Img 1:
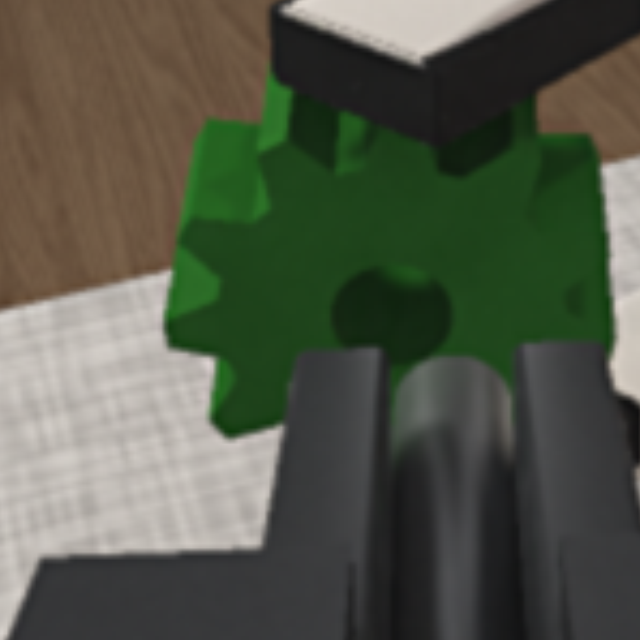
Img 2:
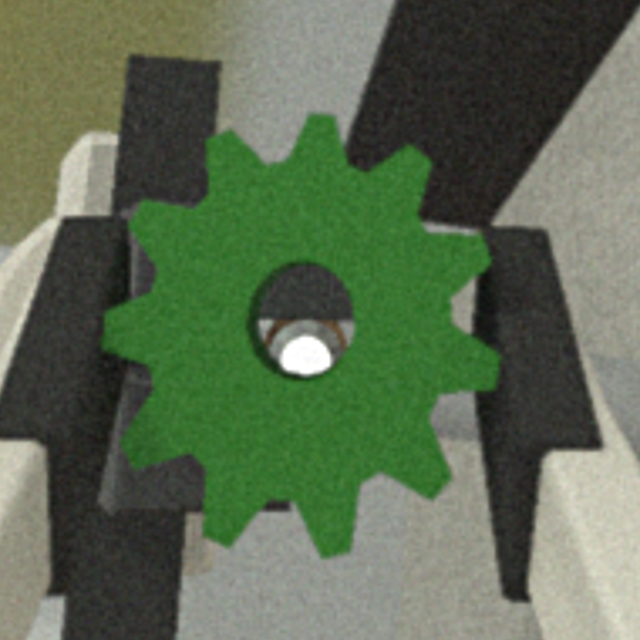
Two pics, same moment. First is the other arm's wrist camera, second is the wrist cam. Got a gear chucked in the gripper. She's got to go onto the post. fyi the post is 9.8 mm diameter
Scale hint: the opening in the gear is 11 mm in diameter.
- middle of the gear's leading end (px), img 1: (392, 316)
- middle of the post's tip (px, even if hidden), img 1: (452, 391)
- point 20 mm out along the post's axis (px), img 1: (448, 266)
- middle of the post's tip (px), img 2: (305, 365)
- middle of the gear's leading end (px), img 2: (307, 317)
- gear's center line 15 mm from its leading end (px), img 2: (301, 319)
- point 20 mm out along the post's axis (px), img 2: (306, 371)
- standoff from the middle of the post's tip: 11.9 mm
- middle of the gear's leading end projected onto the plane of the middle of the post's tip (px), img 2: (307, 317)
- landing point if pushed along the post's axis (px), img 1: (390, 393)

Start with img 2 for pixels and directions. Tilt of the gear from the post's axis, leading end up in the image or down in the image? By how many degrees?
up, 1°

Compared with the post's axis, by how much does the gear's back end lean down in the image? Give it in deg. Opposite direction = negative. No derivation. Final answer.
+1

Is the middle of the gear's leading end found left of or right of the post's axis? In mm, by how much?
right, 0.1 mm

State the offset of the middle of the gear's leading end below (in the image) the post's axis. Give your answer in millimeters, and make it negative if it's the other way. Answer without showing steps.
-5.2

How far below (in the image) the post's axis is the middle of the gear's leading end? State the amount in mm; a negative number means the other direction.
-5.2

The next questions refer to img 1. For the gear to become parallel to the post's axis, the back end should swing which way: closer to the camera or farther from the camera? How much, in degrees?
farther, 3°
